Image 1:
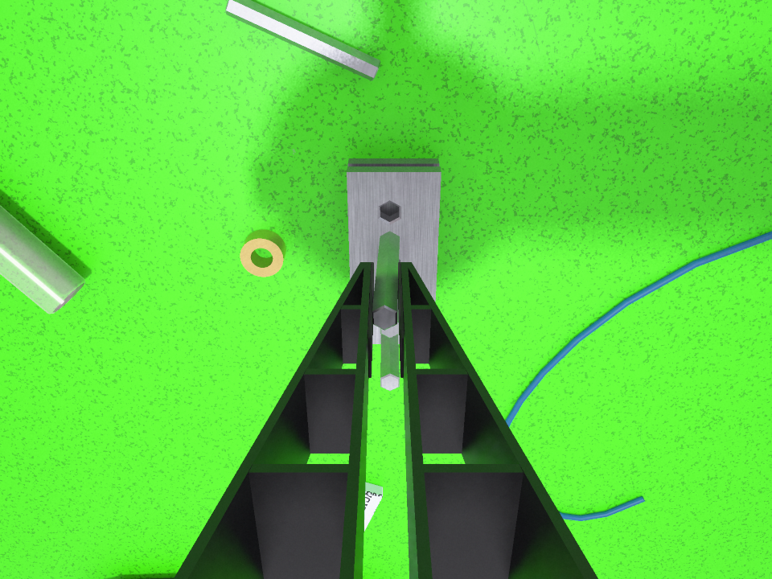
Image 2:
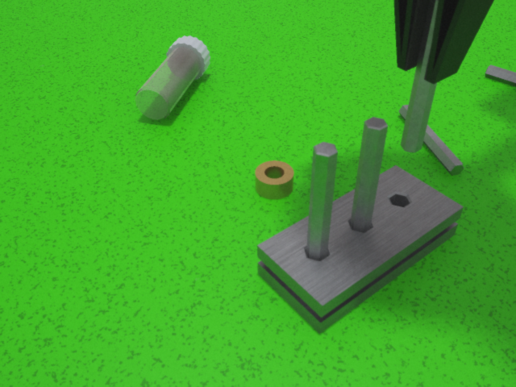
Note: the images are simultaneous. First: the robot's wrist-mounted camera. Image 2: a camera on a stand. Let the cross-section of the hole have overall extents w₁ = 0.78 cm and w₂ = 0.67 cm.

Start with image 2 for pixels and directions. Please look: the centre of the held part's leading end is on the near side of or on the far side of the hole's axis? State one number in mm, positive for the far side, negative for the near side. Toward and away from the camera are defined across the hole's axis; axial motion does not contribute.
0

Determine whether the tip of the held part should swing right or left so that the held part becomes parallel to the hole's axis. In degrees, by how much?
0°

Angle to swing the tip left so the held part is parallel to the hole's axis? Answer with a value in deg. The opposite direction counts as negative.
0

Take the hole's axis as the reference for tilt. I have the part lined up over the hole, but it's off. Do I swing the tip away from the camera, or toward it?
Away from the camera.

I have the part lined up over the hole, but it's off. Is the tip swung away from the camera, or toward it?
Toward the camera.
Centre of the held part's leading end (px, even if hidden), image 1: (389, 241)
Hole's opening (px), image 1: (389, 212)
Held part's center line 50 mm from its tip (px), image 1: (384, 316)
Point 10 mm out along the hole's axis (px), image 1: (389, 224)
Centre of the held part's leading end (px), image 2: (410, 148)
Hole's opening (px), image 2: (399, 199)
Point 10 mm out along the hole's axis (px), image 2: (404, 178)
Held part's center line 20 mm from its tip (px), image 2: (422, 95)
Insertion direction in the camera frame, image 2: [0.00, 0.77, 0.64]
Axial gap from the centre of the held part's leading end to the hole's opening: 23 mm
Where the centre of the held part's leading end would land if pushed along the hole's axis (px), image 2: (399, 198)
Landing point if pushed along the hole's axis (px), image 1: (389, 212)
